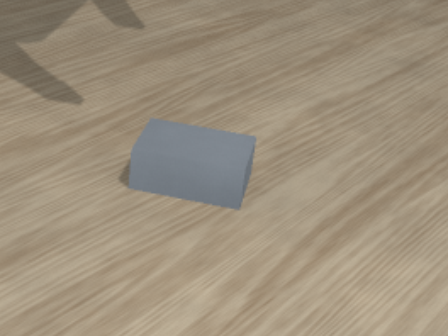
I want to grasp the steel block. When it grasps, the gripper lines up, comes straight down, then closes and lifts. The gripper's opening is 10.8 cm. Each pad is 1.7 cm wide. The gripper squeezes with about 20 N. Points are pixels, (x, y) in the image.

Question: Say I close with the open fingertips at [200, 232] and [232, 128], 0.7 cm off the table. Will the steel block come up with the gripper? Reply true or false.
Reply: true
